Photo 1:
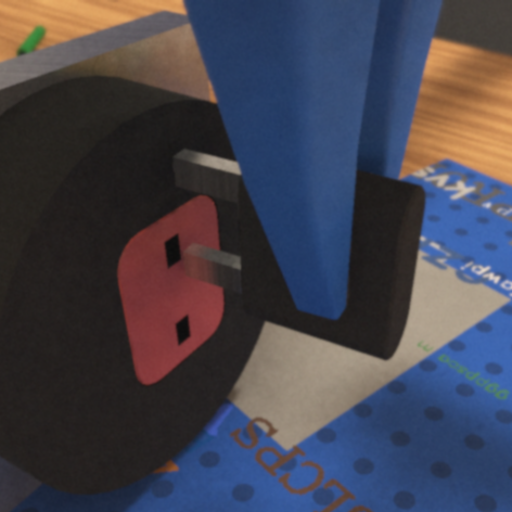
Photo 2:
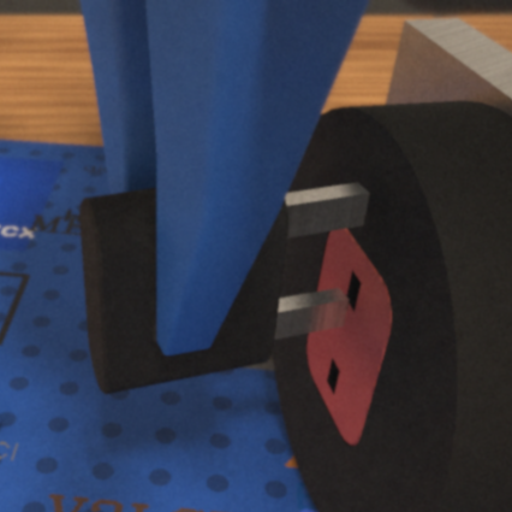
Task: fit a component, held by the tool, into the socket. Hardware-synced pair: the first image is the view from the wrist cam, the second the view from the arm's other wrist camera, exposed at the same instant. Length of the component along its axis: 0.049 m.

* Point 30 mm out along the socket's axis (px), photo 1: [290, 338]

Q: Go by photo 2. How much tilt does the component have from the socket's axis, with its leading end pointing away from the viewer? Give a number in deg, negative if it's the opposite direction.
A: +4.4
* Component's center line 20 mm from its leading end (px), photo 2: [250, 275]
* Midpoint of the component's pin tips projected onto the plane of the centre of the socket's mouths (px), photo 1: [173, 211]
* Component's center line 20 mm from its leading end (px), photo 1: [268, 239]
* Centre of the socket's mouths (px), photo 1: [178, 292]
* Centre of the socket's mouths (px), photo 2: [342, 335]

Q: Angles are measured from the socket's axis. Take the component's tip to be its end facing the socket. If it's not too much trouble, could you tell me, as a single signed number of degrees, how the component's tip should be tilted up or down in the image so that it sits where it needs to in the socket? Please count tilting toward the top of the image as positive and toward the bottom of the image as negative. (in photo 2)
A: -5.1°

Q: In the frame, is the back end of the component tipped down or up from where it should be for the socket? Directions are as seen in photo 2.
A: down
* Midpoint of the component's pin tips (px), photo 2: [352, 257]
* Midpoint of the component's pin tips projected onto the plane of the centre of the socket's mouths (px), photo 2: [365, 256]
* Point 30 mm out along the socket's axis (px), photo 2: [197, 349]

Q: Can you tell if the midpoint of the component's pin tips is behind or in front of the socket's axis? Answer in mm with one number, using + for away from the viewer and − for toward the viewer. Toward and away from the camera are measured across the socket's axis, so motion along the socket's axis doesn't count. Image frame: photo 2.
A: -13.4

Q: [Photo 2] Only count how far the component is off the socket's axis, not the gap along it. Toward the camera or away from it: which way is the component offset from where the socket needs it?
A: Toward
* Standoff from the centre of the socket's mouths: 2.5 mm
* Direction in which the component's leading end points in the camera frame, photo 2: [0.96, -0.18, 0.21]

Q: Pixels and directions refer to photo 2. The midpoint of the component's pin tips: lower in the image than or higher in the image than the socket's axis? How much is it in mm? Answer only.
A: 14.7 mm higher

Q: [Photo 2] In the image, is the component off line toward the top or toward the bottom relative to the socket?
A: Toward the top
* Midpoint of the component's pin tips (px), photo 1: [182, 215]
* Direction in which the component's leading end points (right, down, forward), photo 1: [-0.91, -0.29, 0.30]
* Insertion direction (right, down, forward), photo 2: [0.99, -0.09, 0.13]
